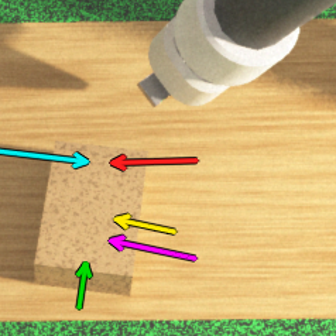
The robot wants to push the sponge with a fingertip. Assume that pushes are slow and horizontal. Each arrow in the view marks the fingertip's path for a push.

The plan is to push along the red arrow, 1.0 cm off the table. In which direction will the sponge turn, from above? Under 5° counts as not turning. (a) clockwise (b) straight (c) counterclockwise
c
